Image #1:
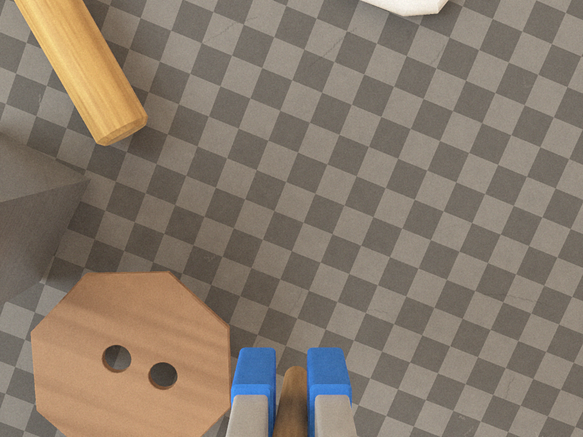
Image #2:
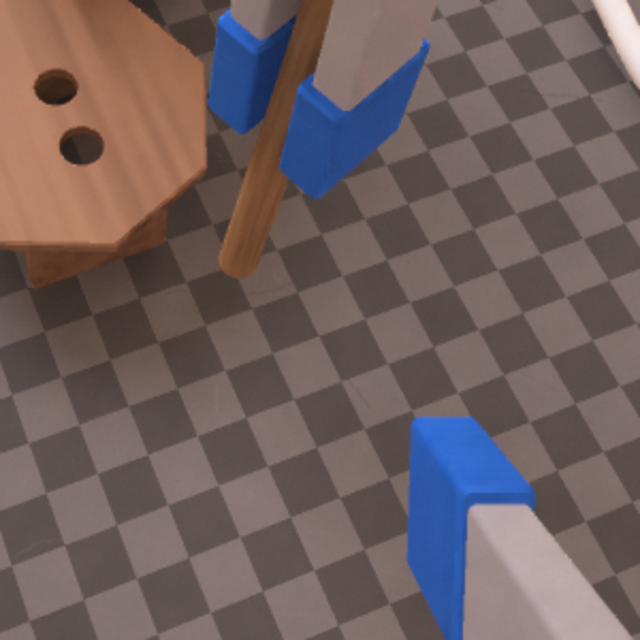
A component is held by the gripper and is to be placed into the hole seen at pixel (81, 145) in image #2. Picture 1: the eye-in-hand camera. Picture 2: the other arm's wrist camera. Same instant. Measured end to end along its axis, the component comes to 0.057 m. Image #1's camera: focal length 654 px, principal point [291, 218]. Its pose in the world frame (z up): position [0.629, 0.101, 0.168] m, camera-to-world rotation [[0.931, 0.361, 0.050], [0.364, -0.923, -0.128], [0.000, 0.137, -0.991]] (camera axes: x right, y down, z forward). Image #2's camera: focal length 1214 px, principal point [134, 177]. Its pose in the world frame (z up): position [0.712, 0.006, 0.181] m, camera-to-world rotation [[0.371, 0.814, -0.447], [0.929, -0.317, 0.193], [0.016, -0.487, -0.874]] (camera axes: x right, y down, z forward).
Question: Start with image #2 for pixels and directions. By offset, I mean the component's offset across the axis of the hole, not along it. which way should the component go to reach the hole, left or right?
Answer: left

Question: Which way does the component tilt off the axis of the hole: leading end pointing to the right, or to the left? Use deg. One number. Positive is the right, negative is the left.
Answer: -6

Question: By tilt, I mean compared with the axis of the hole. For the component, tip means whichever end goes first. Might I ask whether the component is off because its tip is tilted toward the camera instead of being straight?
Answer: Yes

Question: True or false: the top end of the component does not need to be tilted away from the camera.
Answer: True

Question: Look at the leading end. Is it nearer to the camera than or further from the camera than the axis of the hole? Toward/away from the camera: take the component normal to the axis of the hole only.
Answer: Nearer

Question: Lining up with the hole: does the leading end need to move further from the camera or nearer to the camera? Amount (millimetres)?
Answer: 20.1 mm further
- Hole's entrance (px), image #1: [163, 376]
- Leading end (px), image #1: [296, 378]
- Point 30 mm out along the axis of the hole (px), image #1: [132, 436]
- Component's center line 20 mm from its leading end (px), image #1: [294, 398]
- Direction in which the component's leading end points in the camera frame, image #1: [0.03, 0.04, 1.00]
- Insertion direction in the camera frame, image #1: [0.00, -0.14, 0.99]
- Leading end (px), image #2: [237, 261]
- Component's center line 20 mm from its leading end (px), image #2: [267, 175]
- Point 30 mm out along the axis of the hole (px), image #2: [76, 29]
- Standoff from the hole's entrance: 5.0 mm
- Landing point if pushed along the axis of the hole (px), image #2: [234, 276]
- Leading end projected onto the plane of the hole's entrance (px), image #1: [296, 369]

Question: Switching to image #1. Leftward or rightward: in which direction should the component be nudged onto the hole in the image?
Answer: Leftward

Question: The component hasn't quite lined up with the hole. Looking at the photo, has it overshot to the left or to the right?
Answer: It has overshot to the right.
